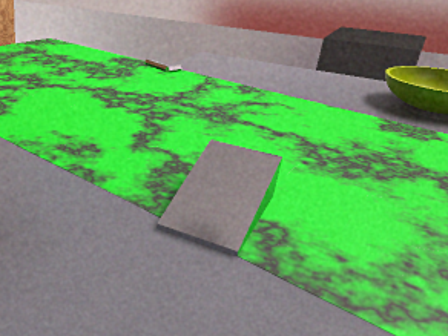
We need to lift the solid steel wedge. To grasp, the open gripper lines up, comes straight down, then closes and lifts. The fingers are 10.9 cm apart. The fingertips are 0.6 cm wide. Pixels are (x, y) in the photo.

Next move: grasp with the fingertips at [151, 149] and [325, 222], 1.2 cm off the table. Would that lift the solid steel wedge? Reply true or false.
true
